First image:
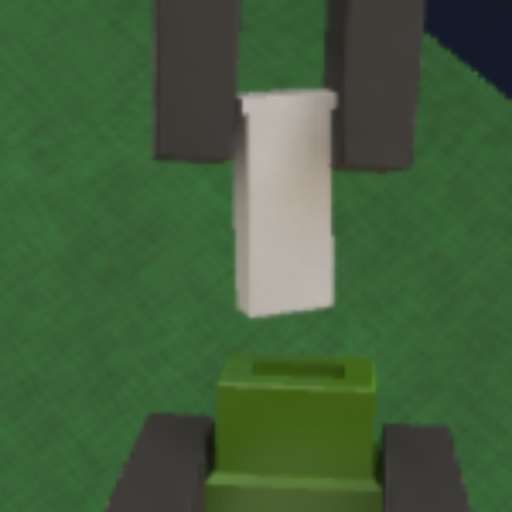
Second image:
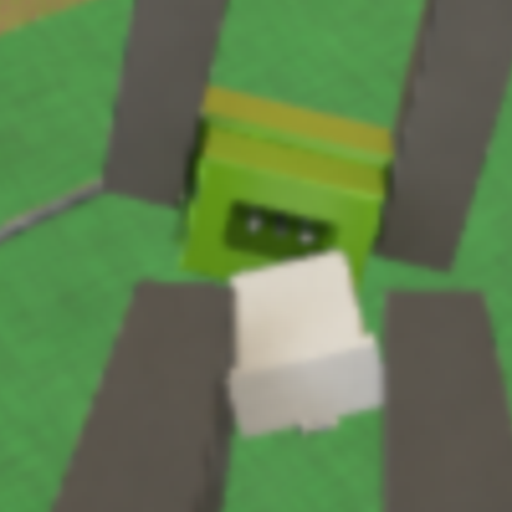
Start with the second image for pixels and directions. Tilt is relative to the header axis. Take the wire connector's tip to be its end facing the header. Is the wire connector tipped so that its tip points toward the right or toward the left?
Its tip points toward the left.

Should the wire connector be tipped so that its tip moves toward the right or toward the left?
Its tip should move toward the right.

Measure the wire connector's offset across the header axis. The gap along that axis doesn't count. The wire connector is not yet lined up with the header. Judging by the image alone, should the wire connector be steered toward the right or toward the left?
Toward the left

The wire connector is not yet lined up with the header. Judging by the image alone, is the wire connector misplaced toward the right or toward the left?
Toward the right

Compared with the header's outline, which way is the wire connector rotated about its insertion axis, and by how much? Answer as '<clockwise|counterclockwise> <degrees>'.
counterclockwise 27

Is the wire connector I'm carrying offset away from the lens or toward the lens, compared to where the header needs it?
It's offset away from the lens.

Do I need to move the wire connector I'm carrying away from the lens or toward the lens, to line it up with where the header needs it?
I need to move it toward the lens.

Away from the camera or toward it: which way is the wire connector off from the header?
away

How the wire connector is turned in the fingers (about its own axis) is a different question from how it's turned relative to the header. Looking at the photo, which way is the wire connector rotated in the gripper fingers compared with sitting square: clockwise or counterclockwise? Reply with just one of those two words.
counterclockwise
